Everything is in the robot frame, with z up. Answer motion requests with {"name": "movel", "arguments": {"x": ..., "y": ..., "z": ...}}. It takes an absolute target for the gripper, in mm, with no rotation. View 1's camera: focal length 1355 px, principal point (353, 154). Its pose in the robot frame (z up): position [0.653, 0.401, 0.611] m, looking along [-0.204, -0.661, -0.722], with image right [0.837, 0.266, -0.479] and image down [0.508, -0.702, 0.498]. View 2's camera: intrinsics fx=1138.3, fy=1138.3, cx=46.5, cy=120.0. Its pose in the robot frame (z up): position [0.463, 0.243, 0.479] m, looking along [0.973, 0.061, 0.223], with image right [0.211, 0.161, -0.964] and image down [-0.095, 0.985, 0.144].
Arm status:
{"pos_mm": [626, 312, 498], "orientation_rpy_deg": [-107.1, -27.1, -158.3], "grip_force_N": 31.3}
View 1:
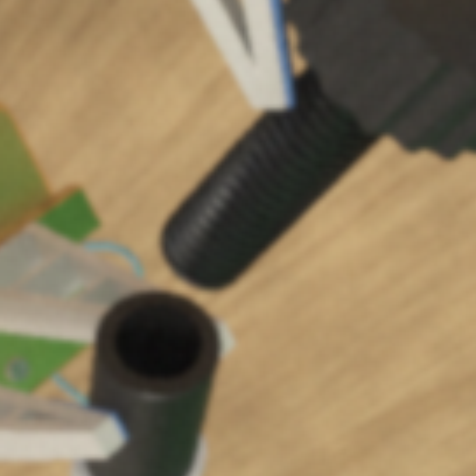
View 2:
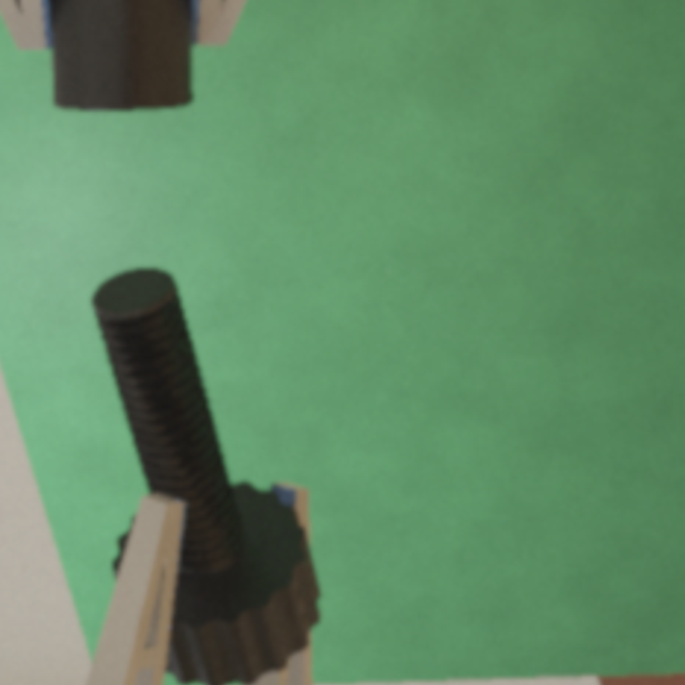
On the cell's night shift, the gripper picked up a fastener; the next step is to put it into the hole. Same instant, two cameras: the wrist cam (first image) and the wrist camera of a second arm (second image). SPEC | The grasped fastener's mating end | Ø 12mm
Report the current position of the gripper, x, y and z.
[626, 312, 498]
